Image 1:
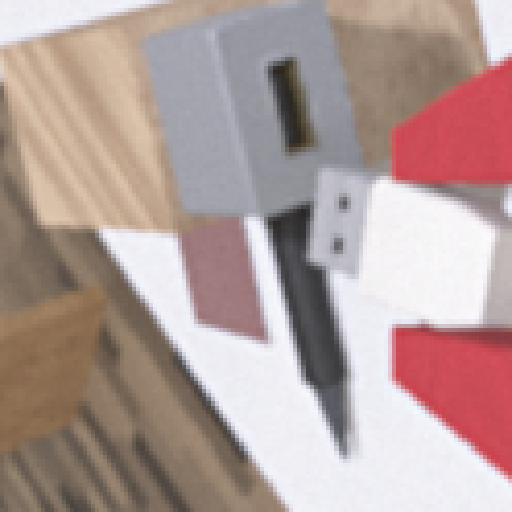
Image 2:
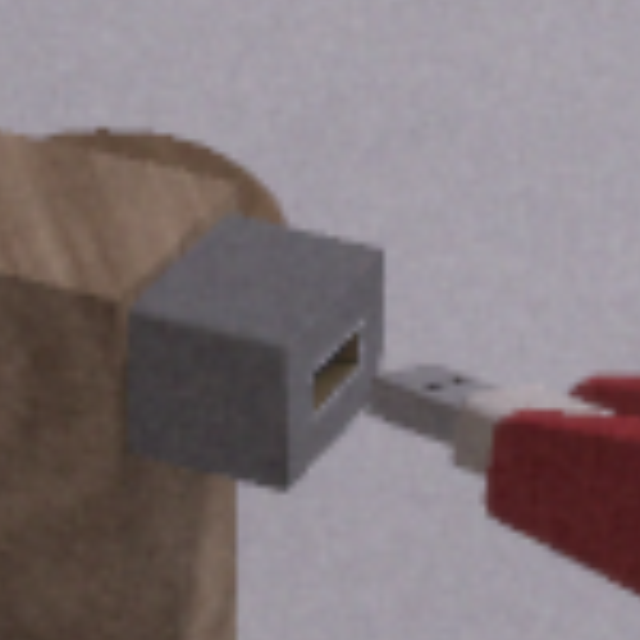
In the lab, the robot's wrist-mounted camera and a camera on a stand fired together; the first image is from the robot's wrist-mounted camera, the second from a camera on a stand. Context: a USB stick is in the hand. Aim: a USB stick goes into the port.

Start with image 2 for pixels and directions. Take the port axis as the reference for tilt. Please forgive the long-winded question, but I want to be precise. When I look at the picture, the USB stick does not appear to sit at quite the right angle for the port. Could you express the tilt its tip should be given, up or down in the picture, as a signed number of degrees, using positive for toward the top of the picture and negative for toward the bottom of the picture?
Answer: -7°

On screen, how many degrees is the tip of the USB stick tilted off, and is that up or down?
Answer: 7°, up

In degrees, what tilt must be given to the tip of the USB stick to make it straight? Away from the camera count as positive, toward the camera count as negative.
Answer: -10°

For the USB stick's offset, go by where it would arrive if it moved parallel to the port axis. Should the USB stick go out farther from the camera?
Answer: Yes

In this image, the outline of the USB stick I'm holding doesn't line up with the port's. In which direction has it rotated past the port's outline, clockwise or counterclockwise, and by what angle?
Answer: Clockwise, 17°.

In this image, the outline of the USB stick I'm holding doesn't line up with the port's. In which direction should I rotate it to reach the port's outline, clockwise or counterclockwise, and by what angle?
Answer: Counterclockwise, 17°.
